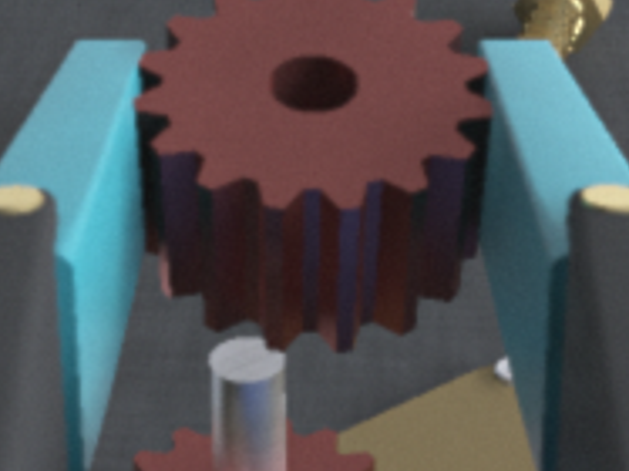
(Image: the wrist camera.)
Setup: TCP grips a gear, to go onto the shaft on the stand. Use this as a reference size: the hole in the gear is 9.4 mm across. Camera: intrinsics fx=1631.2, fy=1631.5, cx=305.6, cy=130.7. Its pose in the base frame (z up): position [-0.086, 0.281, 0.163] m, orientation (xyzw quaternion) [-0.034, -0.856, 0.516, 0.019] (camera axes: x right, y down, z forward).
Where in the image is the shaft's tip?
[247, 359]
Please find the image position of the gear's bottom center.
[311, 226]
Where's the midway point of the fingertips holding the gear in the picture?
[312, 133]
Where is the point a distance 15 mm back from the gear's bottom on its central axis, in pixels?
[313, 126]
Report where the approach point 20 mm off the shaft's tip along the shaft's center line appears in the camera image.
[243, 216]
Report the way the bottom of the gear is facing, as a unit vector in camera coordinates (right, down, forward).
[-0.01, 0.75, 0.66]
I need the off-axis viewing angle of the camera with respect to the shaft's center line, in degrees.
54.2
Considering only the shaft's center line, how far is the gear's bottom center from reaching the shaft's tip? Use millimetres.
21 mm
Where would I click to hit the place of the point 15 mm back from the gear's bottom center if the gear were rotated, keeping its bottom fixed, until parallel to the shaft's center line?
[310, 107]
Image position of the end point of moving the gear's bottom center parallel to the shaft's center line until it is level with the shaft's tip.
[311, 380]
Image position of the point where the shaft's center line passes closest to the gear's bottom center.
[243, 207]
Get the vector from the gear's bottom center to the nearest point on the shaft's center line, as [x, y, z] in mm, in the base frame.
[7.4, -4.8, 0.0]
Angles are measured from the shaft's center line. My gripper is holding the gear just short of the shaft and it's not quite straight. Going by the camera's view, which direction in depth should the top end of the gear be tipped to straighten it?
Away from the camera
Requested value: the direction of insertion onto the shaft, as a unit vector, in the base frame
[0.00, 0.00, -1.00]
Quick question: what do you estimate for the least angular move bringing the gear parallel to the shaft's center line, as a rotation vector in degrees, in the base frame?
[14, 0, 0]
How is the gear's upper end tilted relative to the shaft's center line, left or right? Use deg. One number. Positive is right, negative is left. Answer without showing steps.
0.5
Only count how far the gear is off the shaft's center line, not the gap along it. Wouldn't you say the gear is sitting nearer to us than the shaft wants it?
Yes
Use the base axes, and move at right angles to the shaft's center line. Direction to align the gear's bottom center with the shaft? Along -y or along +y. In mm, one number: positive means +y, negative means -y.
-5
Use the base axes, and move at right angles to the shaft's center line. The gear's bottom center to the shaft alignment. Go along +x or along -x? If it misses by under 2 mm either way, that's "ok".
+x
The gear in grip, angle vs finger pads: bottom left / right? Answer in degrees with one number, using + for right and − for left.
-0.9
